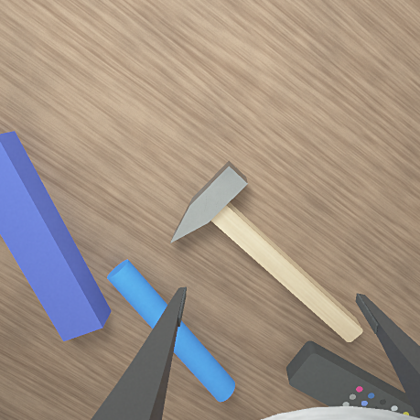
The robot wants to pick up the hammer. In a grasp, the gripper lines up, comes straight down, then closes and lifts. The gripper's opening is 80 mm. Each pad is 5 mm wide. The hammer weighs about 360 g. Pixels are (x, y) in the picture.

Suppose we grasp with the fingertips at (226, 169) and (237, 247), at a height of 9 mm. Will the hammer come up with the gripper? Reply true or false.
false
